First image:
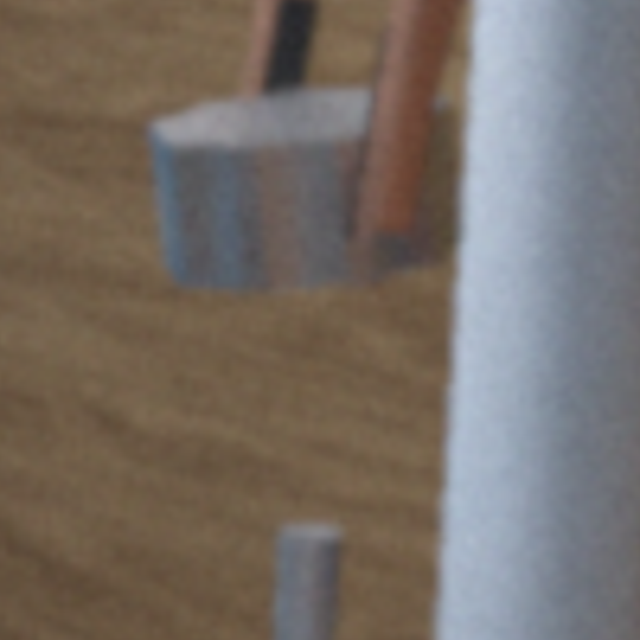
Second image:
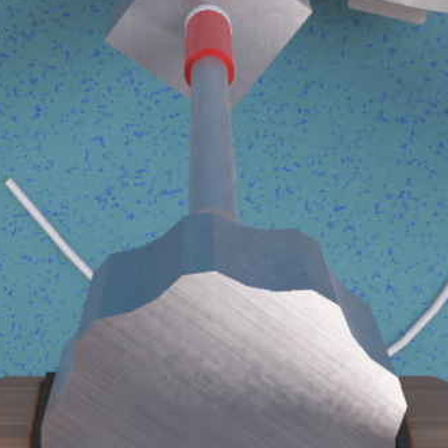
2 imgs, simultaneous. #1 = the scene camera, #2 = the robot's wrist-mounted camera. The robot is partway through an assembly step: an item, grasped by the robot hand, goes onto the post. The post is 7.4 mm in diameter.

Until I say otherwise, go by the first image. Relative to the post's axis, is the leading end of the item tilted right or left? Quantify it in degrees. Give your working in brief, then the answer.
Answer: Leading end at [314, 258]
10 mm back along its center line: [305, 175]
If it were straight, that would be at [318, 174]
The difference has a component of 12.8 px left
At about 8.52 px/mm, that's 12.8 / 8.52 = 1.5 mm
Its back end leans asin(1.5 / 10) = 9° that way, so its leading end points right
Answer: 9° right
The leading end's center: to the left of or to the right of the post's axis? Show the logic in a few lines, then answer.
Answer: Leading end at [314, 258], post at [311, 531]
Gap along the axis ≈ 32.3 mm
Pushed straight on, it lands at [299, 530]
Its miss has a component of 12.3 px left
Scale that way ≈ 8.48 px/mm
Offset = 12.3 / 8.48 = 1.5 mm
Answer: left
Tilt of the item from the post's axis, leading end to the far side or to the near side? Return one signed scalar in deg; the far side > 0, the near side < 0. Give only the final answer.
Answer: 3
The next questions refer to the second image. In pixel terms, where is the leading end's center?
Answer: [221, 362]
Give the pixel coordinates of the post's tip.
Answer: [213, 230]
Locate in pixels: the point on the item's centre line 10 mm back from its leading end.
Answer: [223, 408]
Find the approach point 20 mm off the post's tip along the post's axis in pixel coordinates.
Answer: [215, 310]
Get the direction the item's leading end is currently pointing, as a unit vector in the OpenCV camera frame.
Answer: [0.00, -0.17, 0.99]
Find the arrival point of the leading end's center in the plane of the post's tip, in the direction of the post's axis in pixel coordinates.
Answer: [216, 222]
